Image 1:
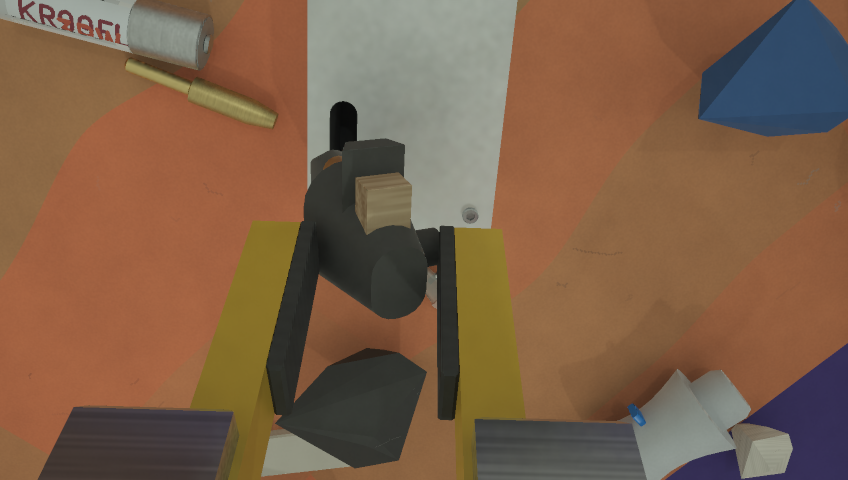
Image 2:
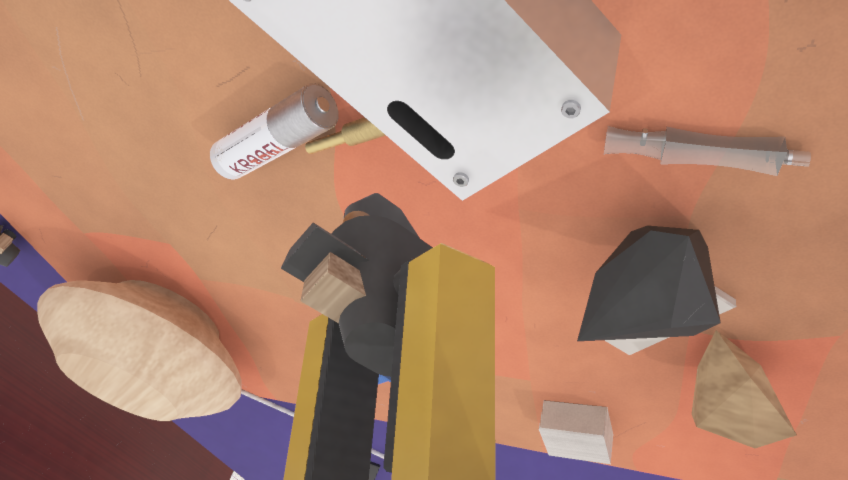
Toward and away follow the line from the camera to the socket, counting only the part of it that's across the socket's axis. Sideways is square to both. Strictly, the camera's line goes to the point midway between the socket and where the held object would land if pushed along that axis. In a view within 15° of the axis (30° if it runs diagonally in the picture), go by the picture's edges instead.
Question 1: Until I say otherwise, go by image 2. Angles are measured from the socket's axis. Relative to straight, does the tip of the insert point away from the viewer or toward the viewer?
away
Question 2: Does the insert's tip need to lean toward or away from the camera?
It needs to lean toward the camera.
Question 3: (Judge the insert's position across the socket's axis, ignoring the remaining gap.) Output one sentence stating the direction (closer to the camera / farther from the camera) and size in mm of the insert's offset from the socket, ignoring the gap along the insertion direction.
The insert is 3 mm farther from the camera.
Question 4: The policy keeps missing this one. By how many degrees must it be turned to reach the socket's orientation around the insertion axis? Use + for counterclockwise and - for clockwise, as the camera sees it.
-2°
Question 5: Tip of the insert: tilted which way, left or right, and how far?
12° to the left
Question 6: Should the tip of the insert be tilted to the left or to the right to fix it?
The tip should be tilted to the right.
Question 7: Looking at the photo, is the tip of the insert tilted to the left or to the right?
To the left.
